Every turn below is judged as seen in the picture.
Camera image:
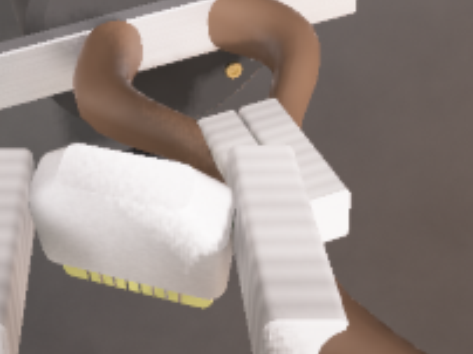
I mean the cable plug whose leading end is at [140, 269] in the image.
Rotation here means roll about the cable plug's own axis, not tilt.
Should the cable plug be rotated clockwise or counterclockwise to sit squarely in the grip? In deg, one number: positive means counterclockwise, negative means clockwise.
16
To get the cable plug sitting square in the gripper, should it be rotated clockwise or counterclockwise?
Counterclockwise
